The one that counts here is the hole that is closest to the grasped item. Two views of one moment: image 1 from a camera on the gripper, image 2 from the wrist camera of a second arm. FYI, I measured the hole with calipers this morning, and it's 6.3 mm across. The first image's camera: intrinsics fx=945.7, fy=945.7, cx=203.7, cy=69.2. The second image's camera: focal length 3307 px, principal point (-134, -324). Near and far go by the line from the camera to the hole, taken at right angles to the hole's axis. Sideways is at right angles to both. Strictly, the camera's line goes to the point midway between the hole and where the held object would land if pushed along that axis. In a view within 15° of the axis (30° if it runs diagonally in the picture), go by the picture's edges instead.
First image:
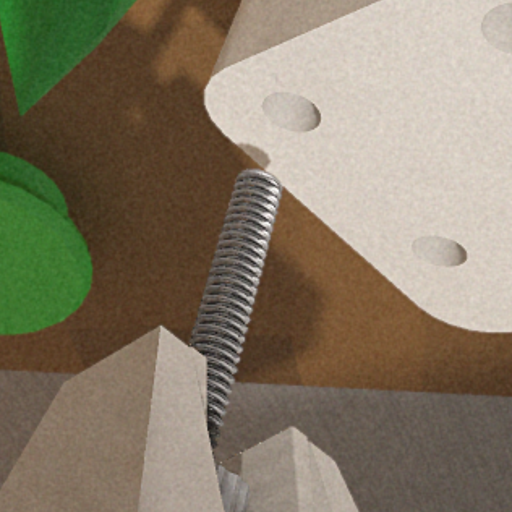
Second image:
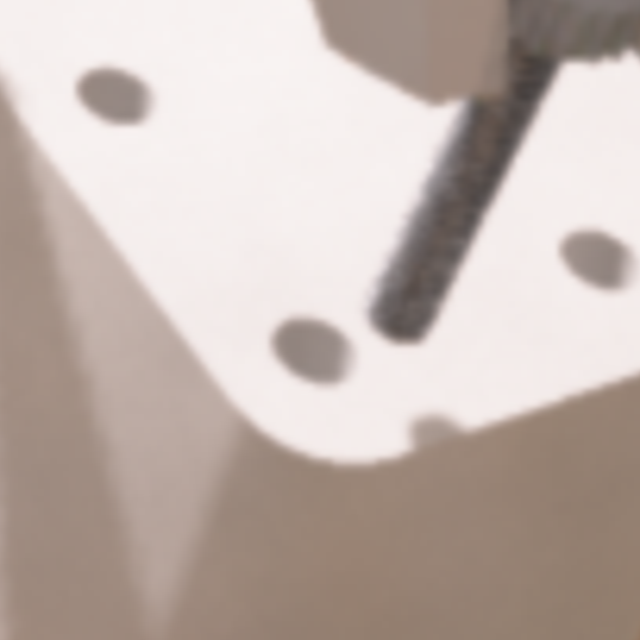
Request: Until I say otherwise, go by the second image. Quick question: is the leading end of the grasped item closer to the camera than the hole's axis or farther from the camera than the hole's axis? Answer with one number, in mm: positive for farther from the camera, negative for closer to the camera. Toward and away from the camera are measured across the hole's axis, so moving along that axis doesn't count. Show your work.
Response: The second image: tip at (394, 321), hole at (314, 351)
The first image: tip at (260, 181), hole at (291, 112)
Let g be the gap along the axis, d the offset away from the second image's camera, and s the offset to the right in the second image
s ≈ 4.2 mm
In the second image it looks 3.9 mm out along the axis: 0.72 g + 0.7 d - 0.01 s = 3.9
In the first image it looks -0.8 mm across the axis (right is positive): 1.0 d + 0.02 s = -0.8
Solving: g = 6.3 mm, d = -0.9 mm
So: -0.9
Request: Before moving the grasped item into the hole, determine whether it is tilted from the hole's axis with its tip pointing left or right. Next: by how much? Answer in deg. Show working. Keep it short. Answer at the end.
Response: Tip at (394, 321)
20 mm back along its center line: (499, 105)
If it were straight, that would be at (482, 108)
The difference has a component of 15.4 px right
At about 16.02 px/mm, that's 15.4 / 16.02 = 1.0 mm
Its rear end leans asin(1.0 / 20) = 3° that way, so its tip points left
So: Left, 3°
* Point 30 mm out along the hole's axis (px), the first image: (201, 384)
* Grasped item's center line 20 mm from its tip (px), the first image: (209, 368)
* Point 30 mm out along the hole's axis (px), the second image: (439, 33)
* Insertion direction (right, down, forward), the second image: [-0.19, 0.79, 0.58]
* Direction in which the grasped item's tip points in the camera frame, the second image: [-0.25, 0.80, 0.55]
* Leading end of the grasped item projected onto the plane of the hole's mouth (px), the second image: (368, 384)
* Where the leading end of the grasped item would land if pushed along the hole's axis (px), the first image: (276, 133)
